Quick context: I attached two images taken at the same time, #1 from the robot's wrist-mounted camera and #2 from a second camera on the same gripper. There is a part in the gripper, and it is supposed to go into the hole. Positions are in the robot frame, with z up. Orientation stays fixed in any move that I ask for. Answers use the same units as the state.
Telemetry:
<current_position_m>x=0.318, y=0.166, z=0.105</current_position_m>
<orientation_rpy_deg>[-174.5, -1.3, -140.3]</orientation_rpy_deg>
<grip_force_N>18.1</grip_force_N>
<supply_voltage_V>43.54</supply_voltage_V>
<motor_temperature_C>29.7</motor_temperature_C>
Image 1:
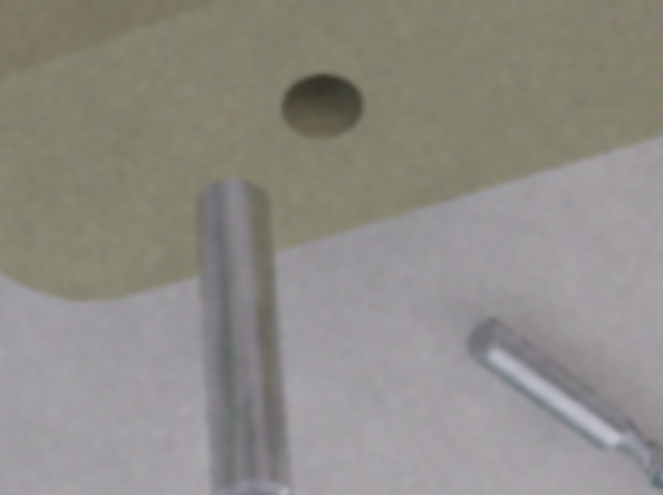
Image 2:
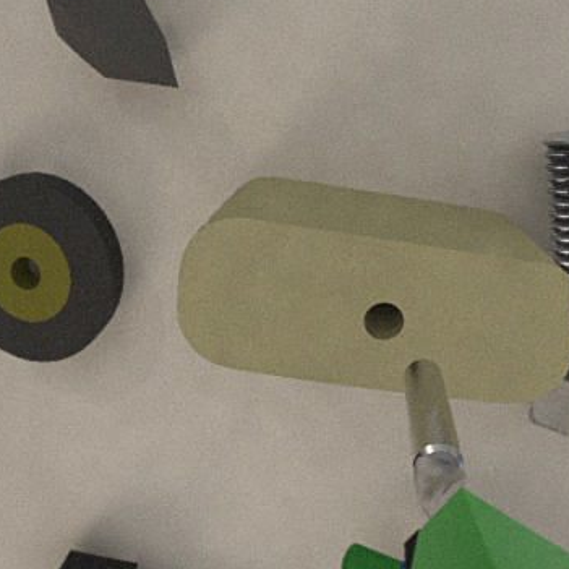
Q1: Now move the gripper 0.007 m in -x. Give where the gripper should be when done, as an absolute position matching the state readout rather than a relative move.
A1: x=0.311, y=0.166, z=0.105
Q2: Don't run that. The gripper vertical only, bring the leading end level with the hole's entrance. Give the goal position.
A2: x=0.318, y=0.166, z=0.094
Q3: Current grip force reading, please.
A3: 18.1 N
